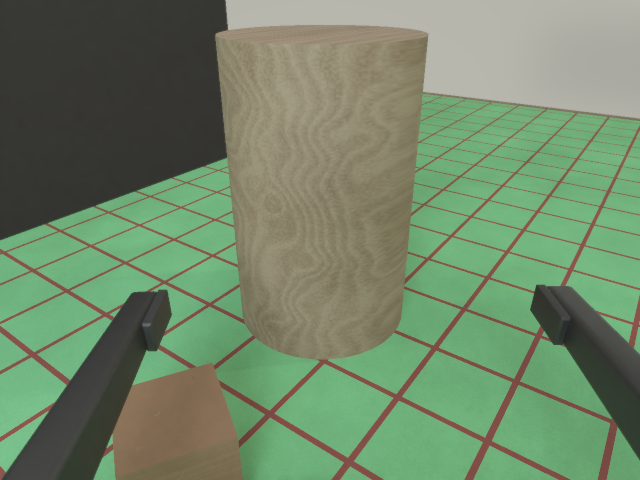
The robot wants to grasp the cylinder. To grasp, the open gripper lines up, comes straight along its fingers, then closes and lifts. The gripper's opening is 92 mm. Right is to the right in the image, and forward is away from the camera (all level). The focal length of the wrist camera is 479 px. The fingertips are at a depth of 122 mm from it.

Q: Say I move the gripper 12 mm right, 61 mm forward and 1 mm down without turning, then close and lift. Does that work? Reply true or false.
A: false

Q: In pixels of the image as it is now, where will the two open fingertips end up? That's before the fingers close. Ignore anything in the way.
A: (249, 205) and (500, 202)
